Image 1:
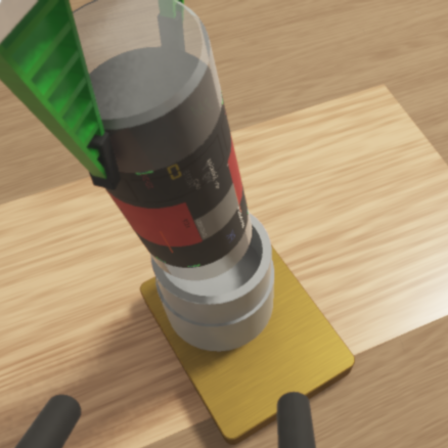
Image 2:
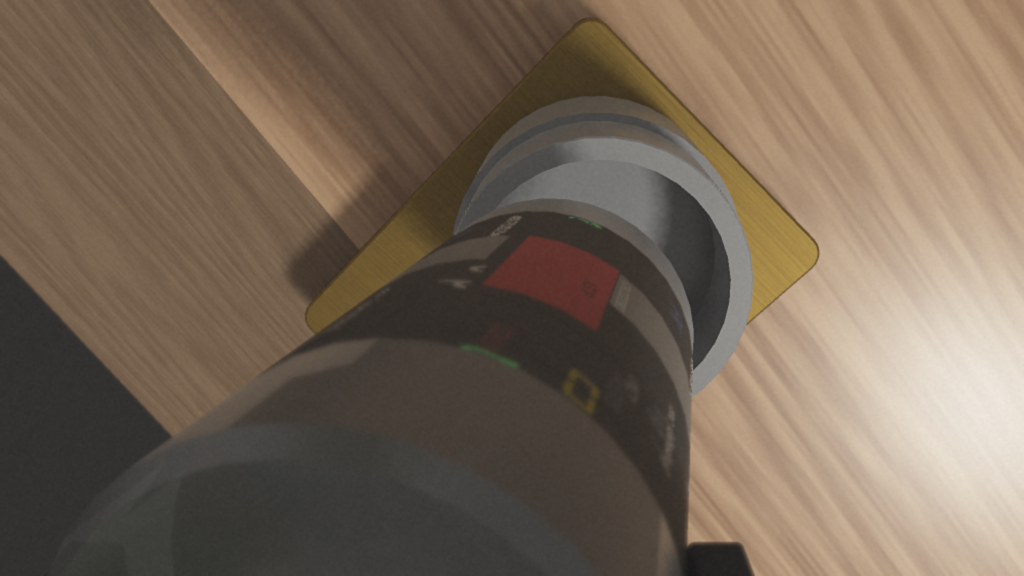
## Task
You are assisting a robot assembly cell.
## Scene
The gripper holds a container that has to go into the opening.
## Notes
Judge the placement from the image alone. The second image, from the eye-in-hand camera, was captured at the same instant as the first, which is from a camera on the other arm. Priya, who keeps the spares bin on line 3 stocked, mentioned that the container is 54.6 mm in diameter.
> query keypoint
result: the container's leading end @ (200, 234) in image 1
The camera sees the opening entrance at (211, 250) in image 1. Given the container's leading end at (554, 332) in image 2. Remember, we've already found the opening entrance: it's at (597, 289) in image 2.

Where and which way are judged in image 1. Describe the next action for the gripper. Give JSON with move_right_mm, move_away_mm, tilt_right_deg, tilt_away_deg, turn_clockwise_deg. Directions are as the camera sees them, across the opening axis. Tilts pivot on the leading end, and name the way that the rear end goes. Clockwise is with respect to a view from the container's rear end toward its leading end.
{"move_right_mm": 4.3, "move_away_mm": 8.2, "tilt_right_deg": 6, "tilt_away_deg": 5, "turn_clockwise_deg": 0}
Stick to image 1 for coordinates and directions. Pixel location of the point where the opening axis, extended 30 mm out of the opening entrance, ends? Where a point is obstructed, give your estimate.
(205, 219)
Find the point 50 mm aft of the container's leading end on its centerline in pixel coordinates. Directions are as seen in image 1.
(175, 178)
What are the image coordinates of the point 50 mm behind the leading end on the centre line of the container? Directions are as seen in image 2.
(501, 430)
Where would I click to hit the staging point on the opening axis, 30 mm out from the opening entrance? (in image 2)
(600, 336)
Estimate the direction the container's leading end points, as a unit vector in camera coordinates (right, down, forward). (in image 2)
[0.20, -0.24, 0.95]
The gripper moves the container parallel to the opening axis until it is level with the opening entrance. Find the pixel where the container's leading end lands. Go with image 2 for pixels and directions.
(557, 288)
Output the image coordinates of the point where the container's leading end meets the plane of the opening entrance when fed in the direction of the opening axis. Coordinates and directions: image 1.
(206, 263)
